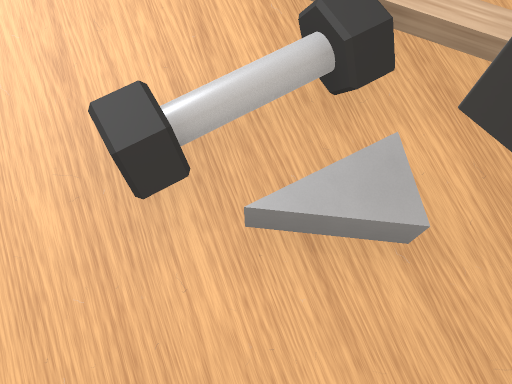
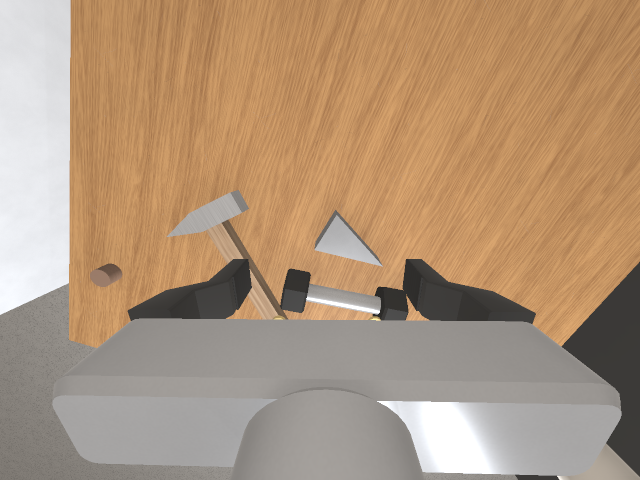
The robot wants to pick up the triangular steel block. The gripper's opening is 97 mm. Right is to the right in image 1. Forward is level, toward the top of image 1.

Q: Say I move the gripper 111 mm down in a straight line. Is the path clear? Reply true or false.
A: true
